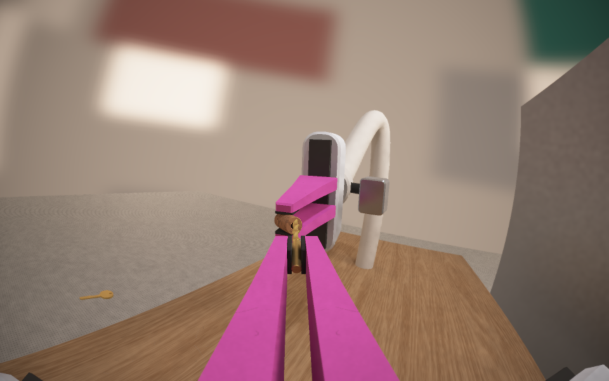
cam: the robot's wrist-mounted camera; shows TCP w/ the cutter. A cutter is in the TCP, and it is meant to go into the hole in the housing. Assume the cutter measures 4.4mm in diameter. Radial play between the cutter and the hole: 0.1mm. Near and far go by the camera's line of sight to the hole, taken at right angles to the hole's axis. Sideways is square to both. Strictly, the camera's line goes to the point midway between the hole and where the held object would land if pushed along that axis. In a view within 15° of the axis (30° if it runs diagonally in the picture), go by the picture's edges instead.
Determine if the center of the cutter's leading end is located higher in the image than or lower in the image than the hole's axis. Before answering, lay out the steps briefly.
Leading end at (296, 222), hole at (294, 225)
Gap along the axis ≈ 3.1 mm
Pushed straight in, it lands at (294, 221)
Its miss has a component of 4.2 px toward the top of the picture
Scale that way ≈ 1.51 px/mm
Offset = 4.2 / 1.51 = 2.8 mm
So: higher

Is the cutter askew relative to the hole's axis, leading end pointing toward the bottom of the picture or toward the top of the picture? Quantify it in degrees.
up, 18°

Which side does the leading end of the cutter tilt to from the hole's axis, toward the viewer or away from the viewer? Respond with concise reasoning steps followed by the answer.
Leading end at (296, 222)
50 mm back along its center line: (296, 257)
If it were straight, that would be at (337, 240)
The difference has a component of 25.2 px toward the viewer
At about 1.77 px/mm, that's 25.2 / 1.77 = 14.2 mm
Its rear end leans asin(14.2 / 50) = 16° that way, so its leading end points away from the viewer
So: away

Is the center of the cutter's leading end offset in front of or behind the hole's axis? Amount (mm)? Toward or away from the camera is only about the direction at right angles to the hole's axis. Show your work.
Leading end at (296, 222), hole at (294, 225)
Gap along the axis ≈ 3.1 mm
Pushed straight in, it lands at (294, 221)
Its miss has a component of 1.9 px toward the viewer
Scale that way ≈ 1.36 px/mm
Offset = 1.9 / 1.36 = 1.4 mm
So: in front, 1.4 mm
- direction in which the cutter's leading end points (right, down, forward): [-0.03, -0.22, 0.98]
